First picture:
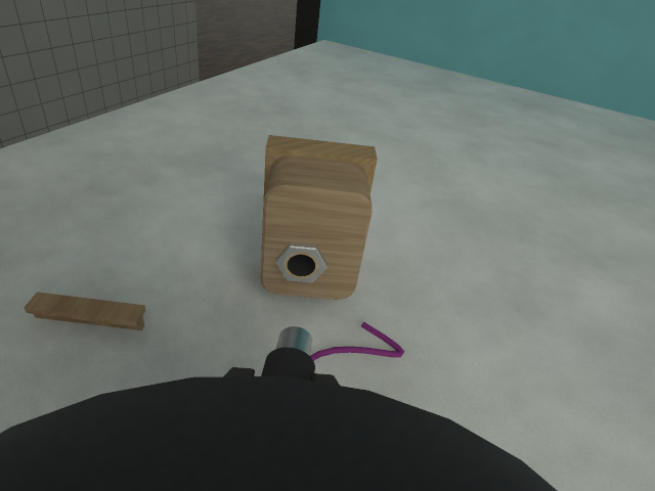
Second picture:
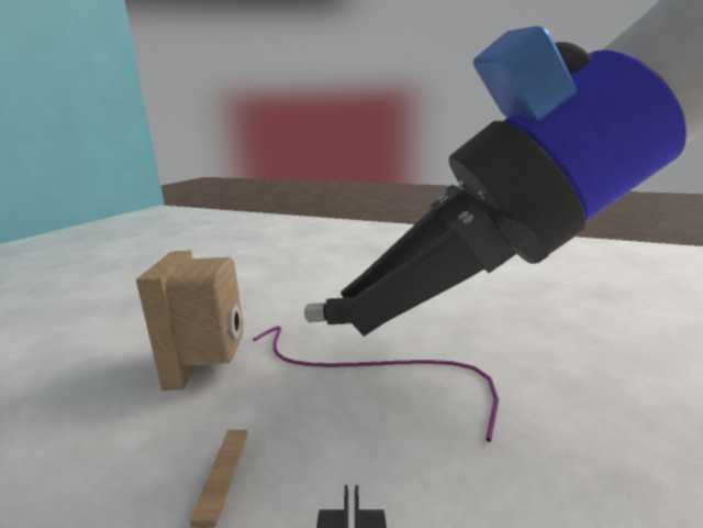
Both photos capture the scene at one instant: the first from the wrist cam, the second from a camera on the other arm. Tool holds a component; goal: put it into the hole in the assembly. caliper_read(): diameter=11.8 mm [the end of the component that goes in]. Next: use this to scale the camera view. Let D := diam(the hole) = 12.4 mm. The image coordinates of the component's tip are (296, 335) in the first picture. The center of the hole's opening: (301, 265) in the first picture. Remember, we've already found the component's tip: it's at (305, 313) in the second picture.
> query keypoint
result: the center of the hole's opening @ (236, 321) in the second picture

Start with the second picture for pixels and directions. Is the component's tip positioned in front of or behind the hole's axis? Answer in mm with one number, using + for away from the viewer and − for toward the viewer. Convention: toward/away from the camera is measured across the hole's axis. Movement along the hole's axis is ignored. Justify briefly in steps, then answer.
The second picture: tip at (305, 313), hole at (236, 321)
The first picture: tip at (296, 335), hole at (301, 265)
Let g be the gap along the axis, d the offset away from the second picture's camera, and s the offset downward in the second picture
s ≈ -3.0 mm
In the second picture it looks 41.2 mm out along the axis: 0.97 g + 0.26 d = 41.2
In the first picture it looks 0.2 mm across the axis (right is positive): 0.88 d - 0.48 s = 0.2
Solving: g = 42.9 mm, d = -1.4 mm
=> -1.4
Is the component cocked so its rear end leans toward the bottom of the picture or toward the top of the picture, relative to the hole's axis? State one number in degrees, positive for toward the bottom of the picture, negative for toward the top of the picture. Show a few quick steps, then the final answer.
Tip at (305, 313)
20 mm back along its center line: (337, 311)
If it were straight, that would be at (337, 311)
The difference has a component of 0.6 px toward the top of the picture
At about 1.62 px/mm, that's 0.6 / 1.62 = 0.4 mm
Its rear end leans asin(0.4 / 20) = 1° that way, so its tip points toward the bottom of the picture
=> -1
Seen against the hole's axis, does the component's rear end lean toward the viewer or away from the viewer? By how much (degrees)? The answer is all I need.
7 degrees toward
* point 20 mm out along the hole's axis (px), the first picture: (298, 297)
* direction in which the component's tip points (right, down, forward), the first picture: [0.10, -0.53, 0.84]
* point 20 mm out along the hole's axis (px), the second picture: (268, 319)
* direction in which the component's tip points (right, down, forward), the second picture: [-0.99, 0.08, 0.10]
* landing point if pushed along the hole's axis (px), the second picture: (236, 316)
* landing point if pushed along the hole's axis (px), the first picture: (302, 259)
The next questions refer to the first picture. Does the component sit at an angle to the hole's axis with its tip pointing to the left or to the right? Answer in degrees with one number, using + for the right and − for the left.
+6
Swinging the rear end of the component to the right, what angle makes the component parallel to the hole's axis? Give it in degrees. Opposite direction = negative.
+6
